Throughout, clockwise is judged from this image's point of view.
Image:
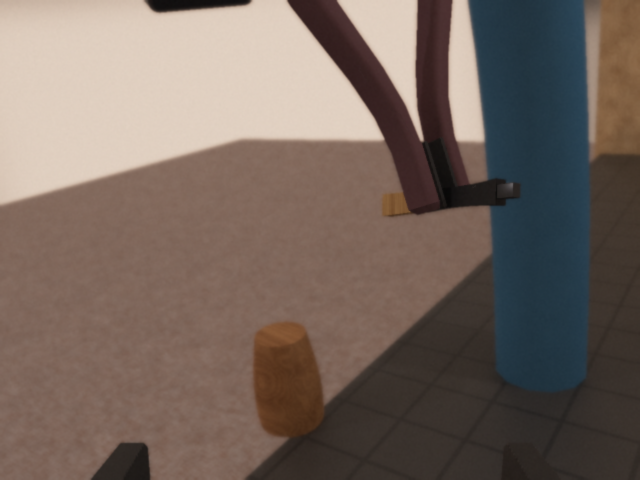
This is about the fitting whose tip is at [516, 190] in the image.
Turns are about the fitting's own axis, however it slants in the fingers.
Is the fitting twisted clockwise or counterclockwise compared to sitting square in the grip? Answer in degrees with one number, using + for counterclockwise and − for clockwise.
-18
